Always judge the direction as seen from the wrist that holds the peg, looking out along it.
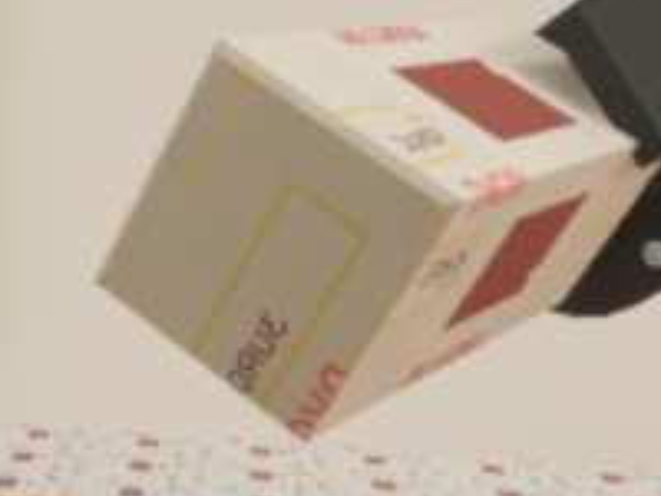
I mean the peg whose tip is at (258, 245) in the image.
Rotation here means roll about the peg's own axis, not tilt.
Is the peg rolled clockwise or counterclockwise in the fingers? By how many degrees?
Clockwise, 24°
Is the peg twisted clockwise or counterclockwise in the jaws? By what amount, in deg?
Clockwise, 24°
